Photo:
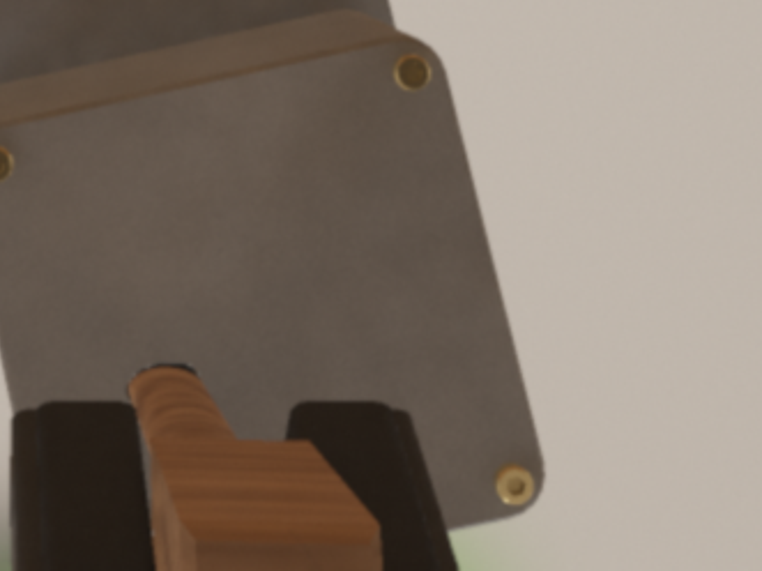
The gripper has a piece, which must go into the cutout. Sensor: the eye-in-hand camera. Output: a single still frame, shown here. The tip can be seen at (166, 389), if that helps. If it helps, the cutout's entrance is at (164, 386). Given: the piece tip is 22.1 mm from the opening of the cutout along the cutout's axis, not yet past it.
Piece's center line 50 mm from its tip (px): (217, 494)
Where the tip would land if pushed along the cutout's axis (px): (147, 327)
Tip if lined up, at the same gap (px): (185, 455)
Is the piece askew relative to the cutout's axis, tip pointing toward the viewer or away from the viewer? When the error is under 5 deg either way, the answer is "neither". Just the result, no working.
Away
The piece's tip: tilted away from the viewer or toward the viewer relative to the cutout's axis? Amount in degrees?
Away, 11 deg
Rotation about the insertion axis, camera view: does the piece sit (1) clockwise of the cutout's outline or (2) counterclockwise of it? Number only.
1
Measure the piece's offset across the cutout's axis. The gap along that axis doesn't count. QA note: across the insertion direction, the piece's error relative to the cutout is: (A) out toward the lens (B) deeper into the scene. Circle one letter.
A
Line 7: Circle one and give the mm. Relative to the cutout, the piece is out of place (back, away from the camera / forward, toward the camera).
Forward, toward the camera, 8.6 mm
